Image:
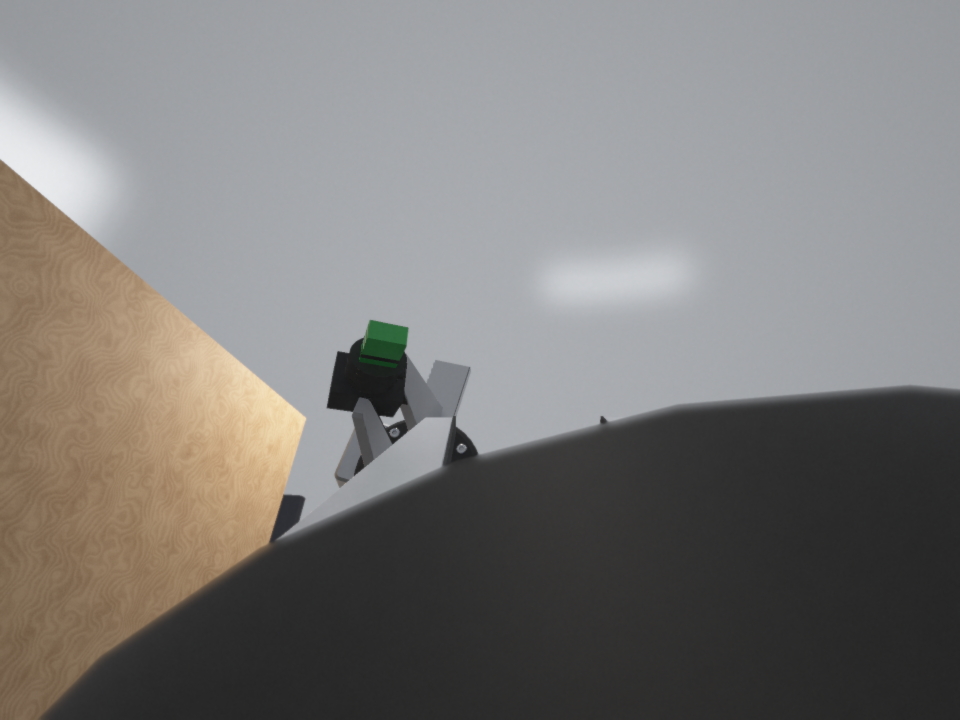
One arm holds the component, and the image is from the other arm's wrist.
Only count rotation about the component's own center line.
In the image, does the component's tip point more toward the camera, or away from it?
Toward
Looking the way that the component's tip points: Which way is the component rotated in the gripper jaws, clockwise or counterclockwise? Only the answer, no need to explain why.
Clockwise
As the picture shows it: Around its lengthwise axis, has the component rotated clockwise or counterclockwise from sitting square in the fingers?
Counterclockwise
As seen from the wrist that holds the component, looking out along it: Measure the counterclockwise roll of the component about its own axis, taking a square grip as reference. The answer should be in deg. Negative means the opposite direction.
-14
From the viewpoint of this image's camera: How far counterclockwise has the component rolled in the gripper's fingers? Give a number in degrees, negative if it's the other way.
14
